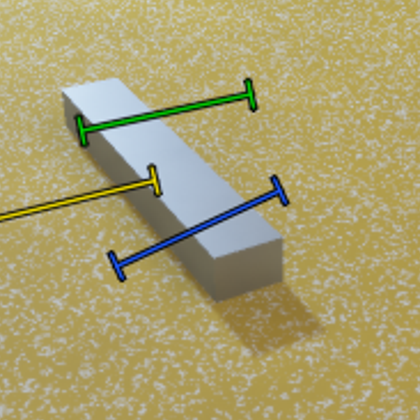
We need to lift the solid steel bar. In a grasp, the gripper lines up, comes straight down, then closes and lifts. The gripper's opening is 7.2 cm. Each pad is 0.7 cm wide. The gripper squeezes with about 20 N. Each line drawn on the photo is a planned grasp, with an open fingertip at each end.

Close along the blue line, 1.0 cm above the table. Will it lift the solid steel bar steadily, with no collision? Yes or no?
No
